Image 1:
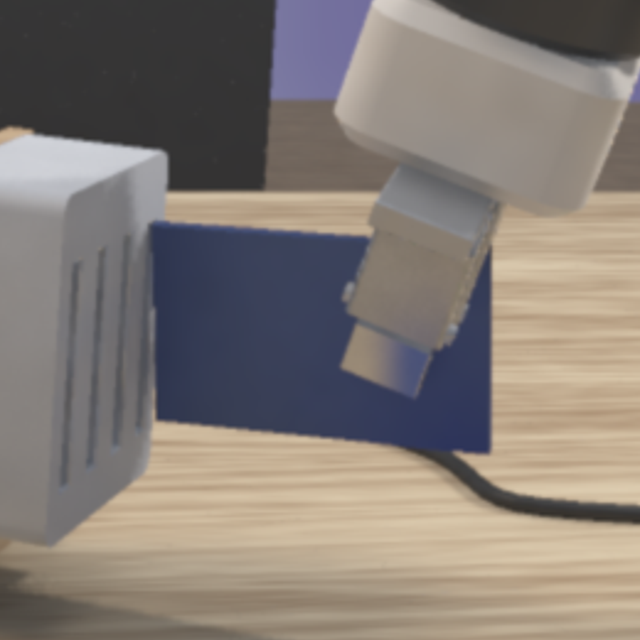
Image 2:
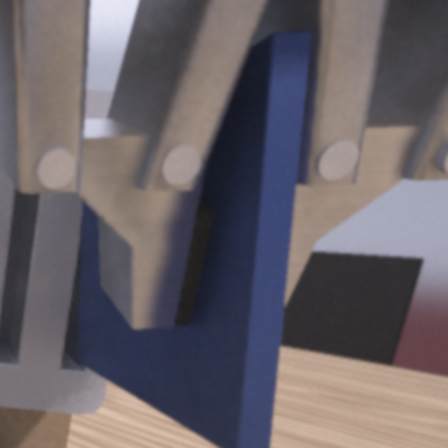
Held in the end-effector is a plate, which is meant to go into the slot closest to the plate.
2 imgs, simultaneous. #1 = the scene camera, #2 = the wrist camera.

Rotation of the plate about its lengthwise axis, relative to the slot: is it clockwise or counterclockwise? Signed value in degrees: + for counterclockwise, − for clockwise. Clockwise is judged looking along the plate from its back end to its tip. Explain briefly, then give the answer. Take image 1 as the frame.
Across its tip, its midline runs from (153, 222) to (157, 418)
Matched to the slot, that would run from (156, 220) to (154, 421)
So it's rolled about 7° counterclockwise
Answer: 7
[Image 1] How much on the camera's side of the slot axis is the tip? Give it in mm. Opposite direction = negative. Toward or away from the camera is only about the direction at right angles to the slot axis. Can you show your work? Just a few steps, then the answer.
Image 1: tip at (155, 321), slot at (146, 327)
Image 2: tip at (88, 265), slot at (87, 273)
Let g be the gap along the axis, d the offset away from image 1's camera, and s the offset downward in image 1
s ≈ -1.8 mm
In image 1 it looks 2.0 mm out along the axis: 0.96 g + 0.29 d = 2.0
In image 2 it looks -0.3 mm out along the axis: 0.22 g + 0.97 d - 0.1 s = -0.3
Solving: g = 2.4 mm, d = -1.0 mm
Answer: 1.0
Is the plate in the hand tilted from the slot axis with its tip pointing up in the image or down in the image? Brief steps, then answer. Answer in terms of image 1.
Tip at (155, 321)
50 mm back along its center line: (367, 339)
If it were straight, that would be at (364, 352)
The difference has a component of 13.3 px up in the image
At about 4.39 px/mm, that's 13.3 / 4.39 = 3.0 mm
Its back end leans asin(3.0 / 50) = 3° that way, so its tip points down in the image
Answer: Down
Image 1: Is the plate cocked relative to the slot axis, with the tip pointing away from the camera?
No
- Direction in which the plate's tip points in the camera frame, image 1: [-0.93, -0.03, 0.38]
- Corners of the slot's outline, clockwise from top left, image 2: (91, 165), (117, 168), (84, 371), (60, 369)
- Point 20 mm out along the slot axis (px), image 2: (107, 278)
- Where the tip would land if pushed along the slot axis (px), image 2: (86, 264)
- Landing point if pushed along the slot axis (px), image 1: (146, 319)
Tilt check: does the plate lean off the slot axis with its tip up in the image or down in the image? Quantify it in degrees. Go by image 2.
3° down
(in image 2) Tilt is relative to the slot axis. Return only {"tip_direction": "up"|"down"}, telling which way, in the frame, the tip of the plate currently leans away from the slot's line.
{"tip_direction": "down"}
